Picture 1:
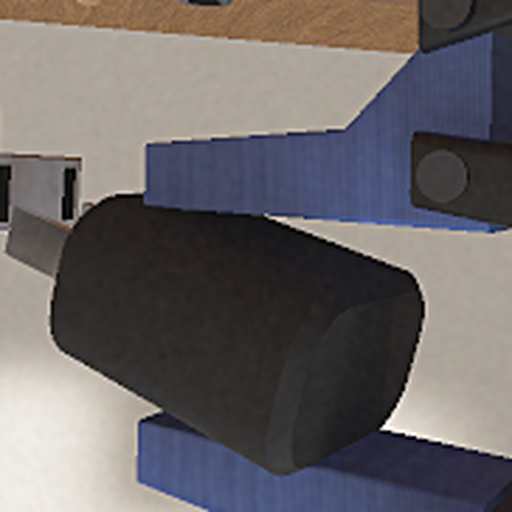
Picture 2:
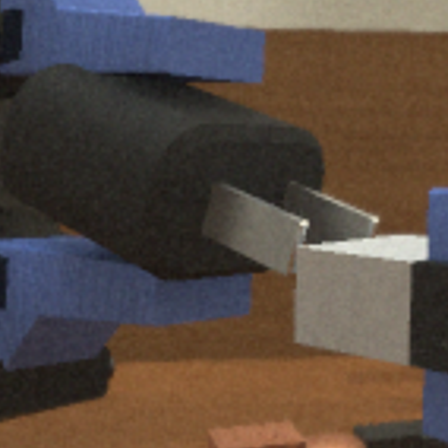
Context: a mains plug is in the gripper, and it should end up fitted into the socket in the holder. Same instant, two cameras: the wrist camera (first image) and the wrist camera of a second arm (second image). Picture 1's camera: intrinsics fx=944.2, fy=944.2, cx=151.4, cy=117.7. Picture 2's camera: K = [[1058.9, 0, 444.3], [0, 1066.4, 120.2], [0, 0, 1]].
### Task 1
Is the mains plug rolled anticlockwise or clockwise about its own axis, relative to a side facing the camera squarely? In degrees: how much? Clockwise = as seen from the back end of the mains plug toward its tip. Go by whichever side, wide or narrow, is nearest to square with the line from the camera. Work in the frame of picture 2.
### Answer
Clockwise, 18.4°
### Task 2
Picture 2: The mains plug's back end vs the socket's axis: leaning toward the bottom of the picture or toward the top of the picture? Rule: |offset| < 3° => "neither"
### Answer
Up
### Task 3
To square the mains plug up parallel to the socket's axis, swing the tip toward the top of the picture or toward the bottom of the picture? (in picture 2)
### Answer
Up
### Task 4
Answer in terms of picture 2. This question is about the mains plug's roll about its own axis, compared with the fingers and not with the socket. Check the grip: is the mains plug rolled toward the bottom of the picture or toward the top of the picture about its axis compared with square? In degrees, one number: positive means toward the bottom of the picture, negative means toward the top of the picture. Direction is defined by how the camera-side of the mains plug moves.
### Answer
0.2
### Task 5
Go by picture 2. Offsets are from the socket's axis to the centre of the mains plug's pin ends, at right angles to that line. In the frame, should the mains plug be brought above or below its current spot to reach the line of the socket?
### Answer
Below
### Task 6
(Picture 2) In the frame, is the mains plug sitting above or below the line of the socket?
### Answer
Above
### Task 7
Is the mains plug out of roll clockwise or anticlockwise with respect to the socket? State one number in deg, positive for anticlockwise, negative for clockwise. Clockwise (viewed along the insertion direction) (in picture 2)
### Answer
2.2
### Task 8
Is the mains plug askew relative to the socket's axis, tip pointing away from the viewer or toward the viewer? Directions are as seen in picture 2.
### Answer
Away
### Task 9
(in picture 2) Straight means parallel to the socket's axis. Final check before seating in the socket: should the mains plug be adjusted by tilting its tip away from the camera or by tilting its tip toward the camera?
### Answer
It should be adjusted by tilting its tip 3.8° toward the camera.
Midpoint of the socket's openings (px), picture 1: [37, 193]
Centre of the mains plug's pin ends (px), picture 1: [46, 225]
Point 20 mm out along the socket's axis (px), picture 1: [157, 202]
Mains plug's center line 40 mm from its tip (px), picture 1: [304, 346]
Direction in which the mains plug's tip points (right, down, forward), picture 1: [-0.75, -0.25, 0.61]
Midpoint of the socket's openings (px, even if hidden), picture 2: [348, 284]
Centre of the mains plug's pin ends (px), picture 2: [336, 246]
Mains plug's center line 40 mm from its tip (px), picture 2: [123, 148]
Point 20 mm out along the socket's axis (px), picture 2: [229, 266]
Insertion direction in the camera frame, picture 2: [0.81, 0.02, -0.59]
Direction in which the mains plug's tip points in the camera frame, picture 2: [0.79, 0.27, -0.56]
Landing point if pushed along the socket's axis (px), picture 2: [349, 248]
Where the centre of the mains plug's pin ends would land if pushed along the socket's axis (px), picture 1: [35, 224]
